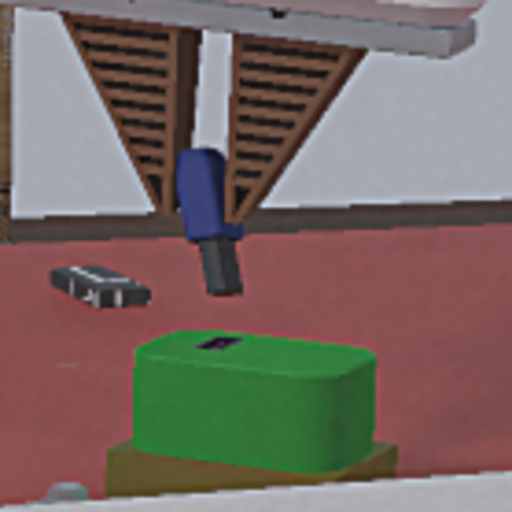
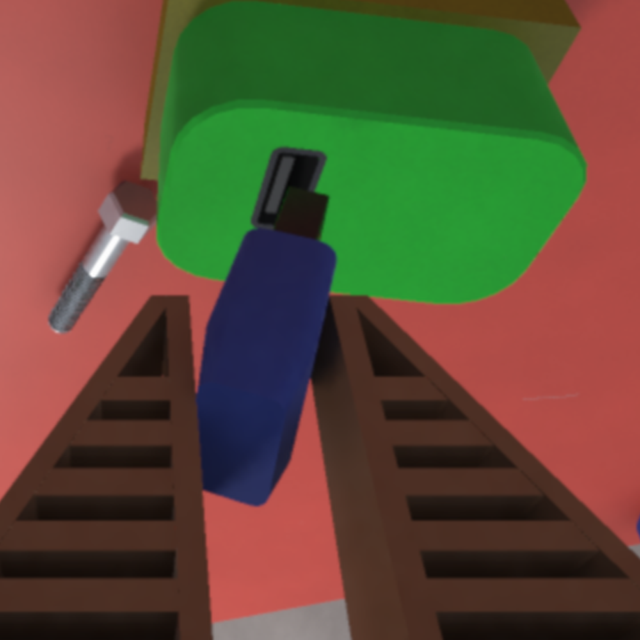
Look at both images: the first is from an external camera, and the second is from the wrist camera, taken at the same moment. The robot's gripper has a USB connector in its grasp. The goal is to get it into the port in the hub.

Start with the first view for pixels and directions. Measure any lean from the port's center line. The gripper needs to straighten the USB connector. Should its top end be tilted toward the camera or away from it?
toward
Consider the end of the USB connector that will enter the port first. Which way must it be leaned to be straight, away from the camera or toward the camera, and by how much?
Away from the camera, 18°
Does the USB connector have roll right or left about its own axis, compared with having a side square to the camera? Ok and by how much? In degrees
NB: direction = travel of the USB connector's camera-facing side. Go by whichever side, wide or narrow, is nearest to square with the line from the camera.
Can't tell exactly from this view: somewhere between 26° left and 6° right. A closer look or another angle would help.
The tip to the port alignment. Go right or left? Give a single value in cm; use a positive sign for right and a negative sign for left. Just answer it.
-0.1
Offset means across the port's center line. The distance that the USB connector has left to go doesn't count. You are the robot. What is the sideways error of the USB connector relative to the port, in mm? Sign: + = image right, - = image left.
+1 mm
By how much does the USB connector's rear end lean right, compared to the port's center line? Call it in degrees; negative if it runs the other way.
-11
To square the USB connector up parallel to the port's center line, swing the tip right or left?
Left
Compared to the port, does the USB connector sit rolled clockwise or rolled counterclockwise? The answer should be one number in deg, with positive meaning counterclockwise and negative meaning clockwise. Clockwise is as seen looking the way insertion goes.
6
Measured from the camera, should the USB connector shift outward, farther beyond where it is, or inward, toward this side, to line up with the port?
Inward
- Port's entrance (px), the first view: [219, 343]
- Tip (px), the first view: [226, 294]
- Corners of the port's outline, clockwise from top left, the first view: [196, 347], [220, 336], [241, 339], [217, 349]
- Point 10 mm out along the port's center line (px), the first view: [220, 298]
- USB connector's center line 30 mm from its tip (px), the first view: [202, 161]
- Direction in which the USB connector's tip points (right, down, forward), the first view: [0.18, 0.97, -0.16]
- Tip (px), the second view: [300, 235]
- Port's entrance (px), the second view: [287, 191]
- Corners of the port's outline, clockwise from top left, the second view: [278, 151], [320, 156], [294, 227], [256, 223]
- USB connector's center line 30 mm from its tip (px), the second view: [239, 428]
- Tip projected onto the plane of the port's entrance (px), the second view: [292, 172]
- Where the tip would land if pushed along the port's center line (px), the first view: [225, 340]
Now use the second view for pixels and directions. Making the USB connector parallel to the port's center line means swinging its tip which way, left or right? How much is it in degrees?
Left, 13°
